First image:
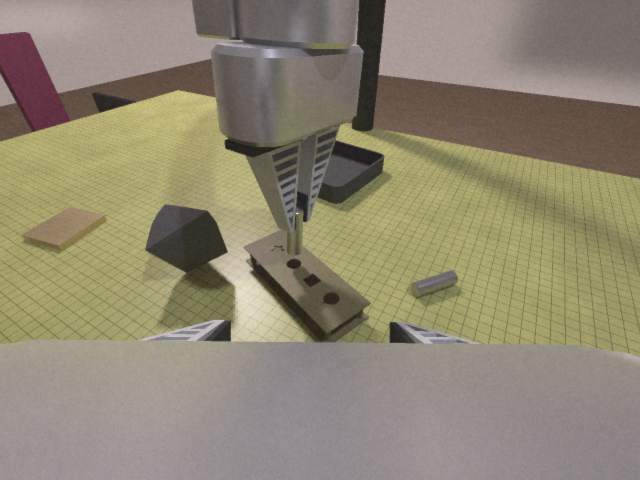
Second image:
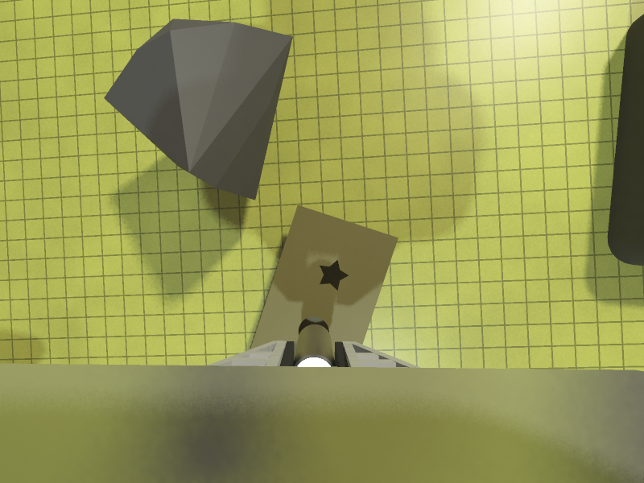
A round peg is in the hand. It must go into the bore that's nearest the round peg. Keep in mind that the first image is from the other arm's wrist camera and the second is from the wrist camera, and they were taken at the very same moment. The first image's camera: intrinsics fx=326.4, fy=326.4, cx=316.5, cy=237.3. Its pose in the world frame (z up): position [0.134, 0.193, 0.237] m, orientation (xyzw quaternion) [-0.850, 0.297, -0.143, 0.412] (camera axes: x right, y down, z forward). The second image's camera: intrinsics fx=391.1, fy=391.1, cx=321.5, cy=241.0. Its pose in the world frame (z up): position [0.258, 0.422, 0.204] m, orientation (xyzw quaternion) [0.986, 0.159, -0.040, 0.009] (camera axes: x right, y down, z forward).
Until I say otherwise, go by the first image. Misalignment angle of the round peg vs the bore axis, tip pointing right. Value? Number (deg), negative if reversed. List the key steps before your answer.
Tip at (294, 251)
20 mm back along its center line: (294, 232)
If it were straight, that would be at (293, 233)
The difference has a component of 1.4 px right
At about 1.17 px/mm, that's 1.4 / 1.17 = 1.2 mm
Its tail end leans asin(1.2 / 20) = 3° that way, so its tip points left
Answer: -3

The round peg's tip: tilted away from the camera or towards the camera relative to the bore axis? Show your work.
If it were straight, the round peg would be seen about 49° from end-on
It's seen about 54° from end-on
Its tail end leans 54 - 49 = 5° away from the camera, so its tip points towards the camera
Answer: towards

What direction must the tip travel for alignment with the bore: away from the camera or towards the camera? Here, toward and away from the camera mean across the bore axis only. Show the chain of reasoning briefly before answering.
The first image: tip at (294, 251), bore at (293, 263)
The second image: tip at (314, 340), bore at (313, 332)
Let g be the gap along the axis, d the offset away from the first image's camera, and s the offset to the right in the first image
s ≈ 1.2 mm
In the first image it looks 10.7 mm out along the axis: 0.73 g + 0.68 d = 10.7
In the second image it looks 2.8 mm out along the axis: 0.25 g - 0.86 d + 0.45 s = 2.8
Solving: g = 13.5 mm, d = 1.3 mm
Answer: towards

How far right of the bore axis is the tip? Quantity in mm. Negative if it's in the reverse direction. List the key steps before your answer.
Tip at (294, 251), bore at (293, 263)
Gap along the axis ≈ 13.4 mm
Pushed straight in, it lands at (295, 262)
Its miss has a component of 1.3 px right
Scale that way ≈ 1.09 px/mm
Offset = 1.3 / 1.09 = 1.2 mm
Answer: 1.2
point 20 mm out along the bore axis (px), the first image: (292, 246)
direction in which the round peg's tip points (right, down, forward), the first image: [-0.05, 0.83, 0.55]
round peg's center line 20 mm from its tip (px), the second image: (314, 355)
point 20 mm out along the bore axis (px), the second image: (308, 344)
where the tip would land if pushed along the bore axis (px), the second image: (317, 332)
